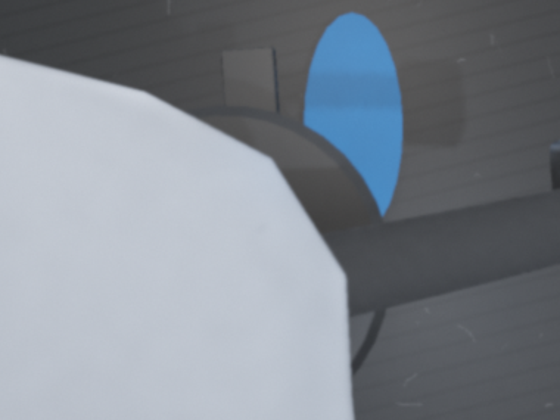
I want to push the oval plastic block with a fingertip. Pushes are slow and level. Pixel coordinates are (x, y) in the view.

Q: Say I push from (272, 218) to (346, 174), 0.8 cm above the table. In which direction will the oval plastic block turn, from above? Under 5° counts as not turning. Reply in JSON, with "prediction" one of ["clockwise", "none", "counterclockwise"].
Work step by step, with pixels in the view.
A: In the view, it goes mostly right.
The center of mass is at (353, 125).
The push's line passes below the center of mass.
Pushing right, below the center of mass, turns it counterclockwise.
Answer: {"prediction": "counterclockwise"}
